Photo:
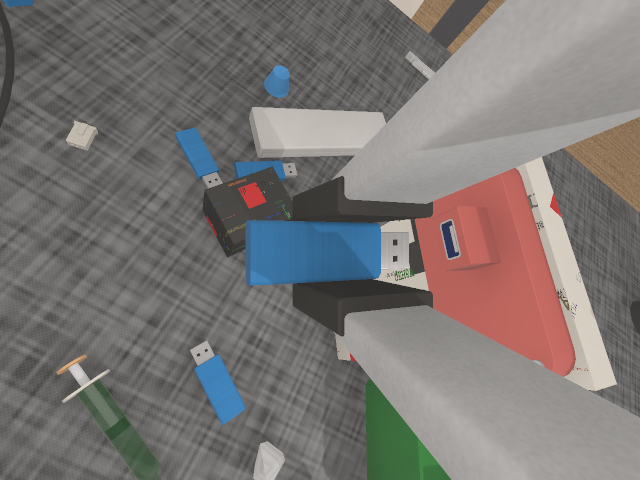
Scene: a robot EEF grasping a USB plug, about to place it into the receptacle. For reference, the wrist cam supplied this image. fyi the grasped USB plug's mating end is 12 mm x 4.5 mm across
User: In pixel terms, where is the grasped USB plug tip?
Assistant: (405, 250)

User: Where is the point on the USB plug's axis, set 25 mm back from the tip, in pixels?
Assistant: (338, 251)

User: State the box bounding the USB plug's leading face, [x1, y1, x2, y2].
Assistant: [401, 232, 409, 268]

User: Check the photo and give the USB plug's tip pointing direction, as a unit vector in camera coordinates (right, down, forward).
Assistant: [0.92, 0.00, 0.39]

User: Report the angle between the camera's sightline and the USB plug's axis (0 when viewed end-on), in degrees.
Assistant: 52.1

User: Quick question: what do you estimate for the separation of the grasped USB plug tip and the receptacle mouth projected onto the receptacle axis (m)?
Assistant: 0.0183

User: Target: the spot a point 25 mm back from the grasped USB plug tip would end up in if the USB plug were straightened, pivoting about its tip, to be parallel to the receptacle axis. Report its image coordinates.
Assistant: (338, 251)

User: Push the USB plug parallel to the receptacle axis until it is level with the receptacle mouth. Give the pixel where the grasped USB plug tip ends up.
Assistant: (446, 249)

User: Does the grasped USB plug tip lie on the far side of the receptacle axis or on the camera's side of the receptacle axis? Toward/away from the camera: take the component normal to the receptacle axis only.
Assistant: far side

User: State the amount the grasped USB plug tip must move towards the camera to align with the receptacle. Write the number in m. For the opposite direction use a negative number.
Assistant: 0.0015

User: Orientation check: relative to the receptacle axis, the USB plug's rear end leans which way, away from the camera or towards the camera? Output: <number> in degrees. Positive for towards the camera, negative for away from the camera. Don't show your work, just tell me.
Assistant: 0.0

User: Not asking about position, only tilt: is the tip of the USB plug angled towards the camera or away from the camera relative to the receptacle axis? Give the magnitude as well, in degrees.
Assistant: 0.0°

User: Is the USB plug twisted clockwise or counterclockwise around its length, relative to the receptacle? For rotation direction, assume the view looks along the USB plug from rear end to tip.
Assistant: clockwise

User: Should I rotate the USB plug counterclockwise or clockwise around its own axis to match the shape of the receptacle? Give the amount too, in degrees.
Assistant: 16.5° counterclockwise

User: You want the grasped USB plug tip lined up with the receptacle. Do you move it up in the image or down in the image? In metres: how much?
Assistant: 0.0036 m up

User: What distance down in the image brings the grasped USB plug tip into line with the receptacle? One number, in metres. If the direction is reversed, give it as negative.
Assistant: -0.0036

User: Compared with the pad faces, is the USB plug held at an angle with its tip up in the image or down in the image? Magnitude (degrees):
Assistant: 0.0°
